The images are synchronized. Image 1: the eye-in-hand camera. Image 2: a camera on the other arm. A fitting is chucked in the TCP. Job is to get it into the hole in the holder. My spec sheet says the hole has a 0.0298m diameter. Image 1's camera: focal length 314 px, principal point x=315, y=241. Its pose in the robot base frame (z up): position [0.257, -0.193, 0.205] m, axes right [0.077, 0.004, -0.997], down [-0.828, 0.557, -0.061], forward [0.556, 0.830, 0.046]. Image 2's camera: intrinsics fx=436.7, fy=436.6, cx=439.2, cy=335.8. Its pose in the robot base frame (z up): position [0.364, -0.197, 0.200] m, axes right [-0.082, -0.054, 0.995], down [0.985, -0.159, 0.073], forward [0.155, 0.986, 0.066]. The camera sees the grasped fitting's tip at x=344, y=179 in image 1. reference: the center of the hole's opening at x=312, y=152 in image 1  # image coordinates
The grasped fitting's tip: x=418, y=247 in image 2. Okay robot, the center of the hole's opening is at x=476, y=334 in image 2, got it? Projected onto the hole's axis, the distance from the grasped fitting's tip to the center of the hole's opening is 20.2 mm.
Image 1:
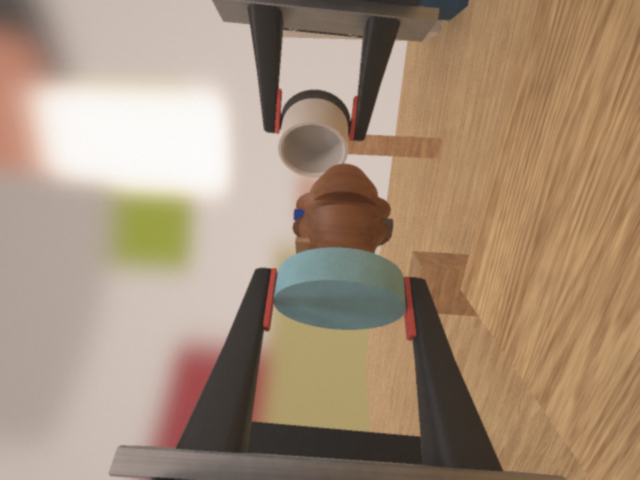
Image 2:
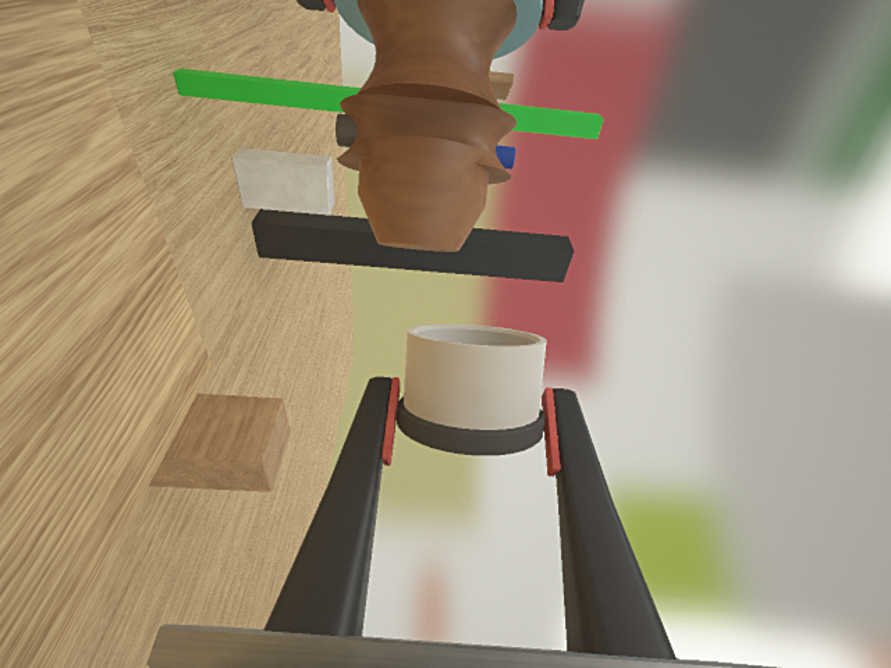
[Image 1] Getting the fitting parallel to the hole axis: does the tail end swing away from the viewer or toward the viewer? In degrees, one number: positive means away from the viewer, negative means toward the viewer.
-1

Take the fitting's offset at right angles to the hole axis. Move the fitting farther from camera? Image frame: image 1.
Yes

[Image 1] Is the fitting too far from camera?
No

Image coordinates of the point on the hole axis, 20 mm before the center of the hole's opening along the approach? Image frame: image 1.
x=310, y=181

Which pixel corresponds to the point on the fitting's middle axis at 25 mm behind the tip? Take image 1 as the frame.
x=342, y=224

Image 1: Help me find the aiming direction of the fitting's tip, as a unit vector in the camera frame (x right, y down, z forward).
[0.08, -0.84, 0.54]

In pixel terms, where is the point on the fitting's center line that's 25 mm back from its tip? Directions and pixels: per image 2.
x=427, y=136

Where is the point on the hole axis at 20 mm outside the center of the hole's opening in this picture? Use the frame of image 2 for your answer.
x=482, y=252

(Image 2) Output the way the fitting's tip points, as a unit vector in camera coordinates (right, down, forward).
[-0.09, 0.99, 0.14]

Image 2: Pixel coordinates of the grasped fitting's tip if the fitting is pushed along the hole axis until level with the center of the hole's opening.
x=413, y=332

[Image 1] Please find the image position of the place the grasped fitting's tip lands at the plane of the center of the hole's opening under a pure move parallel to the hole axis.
x=344, y=149

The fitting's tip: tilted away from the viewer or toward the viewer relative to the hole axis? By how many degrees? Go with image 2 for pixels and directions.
1° toward

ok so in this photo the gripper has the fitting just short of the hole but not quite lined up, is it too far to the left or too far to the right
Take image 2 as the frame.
too far to the left
